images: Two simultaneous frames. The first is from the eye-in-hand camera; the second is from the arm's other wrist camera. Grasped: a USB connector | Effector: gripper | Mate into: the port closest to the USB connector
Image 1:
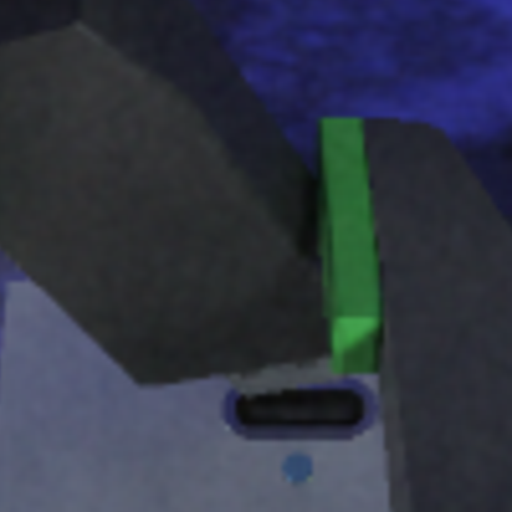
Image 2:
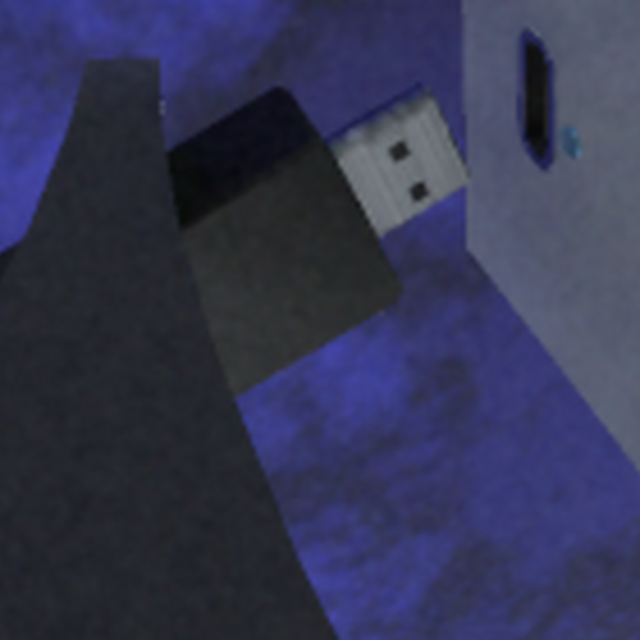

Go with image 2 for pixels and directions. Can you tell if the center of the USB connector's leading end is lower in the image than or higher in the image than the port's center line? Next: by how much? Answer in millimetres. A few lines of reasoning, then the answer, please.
Tip at (448, 131), port at (536, 101)
Gap along the axis ≈ 6.2 mm
Pushed straight in, it lands at (536, 99)
Its miss has a component of 1.8 px toward the top of the picture
Scale that way ≈ 16.48 px/mm
Offset = 1.8 / 16.48 = 0.1 mm
So: 0.1 mm higher
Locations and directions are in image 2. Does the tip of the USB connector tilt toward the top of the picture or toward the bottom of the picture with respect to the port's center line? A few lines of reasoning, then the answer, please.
Tip at (448, 131)
10 mm back along its center line: (304, 217)
If it were straight, that would be at (296, 187)
The difference has a component of 31.1 px toward the bottom of the picture
At about 17.02 px/mm, that's 31.1 / 17.02 = 1.8 mm
Its tail end leans asin(1.8 / 10) = 10° that way, so its tip points toward the top of the picture
So: up
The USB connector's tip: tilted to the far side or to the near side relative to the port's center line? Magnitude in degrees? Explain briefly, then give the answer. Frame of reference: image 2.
If it were straight, the USB connector would be seen about 69° from end-on
It's seen about 84° from end-on
Its tail end leans 84 - 69 = 15° to the far side, so its tip points to the near side
So: 15° to the near side
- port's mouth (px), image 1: (299, 408)
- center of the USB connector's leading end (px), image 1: (296, 371)
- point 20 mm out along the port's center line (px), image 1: (279, 276)
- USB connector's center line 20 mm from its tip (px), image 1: (165, 218)
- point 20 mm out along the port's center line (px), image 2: (237, 211)
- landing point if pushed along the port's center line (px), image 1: (301, 408)
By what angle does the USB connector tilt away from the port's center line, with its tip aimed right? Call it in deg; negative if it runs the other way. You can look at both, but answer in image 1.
17
